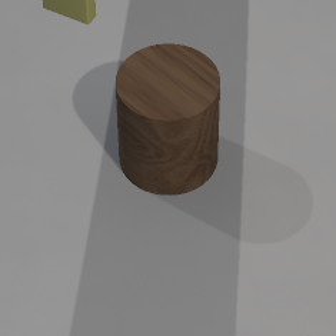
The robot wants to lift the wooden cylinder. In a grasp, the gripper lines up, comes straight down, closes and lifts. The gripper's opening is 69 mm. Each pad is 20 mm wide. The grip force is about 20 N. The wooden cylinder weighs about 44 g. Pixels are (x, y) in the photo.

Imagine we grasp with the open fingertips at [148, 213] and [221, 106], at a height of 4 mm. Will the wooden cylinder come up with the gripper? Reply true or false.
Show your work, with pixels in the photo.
Way in: clear.
The fingers overlap it by 45 mm from their tips.
Width at the pads: 43 mm
Once gripped, the pads press on it head-on.
Weight: about 44 g
Center of mass: [168, 119], 9 mm horizontally from the middle of where it's gripped
The pads can hold that.
Answer: true
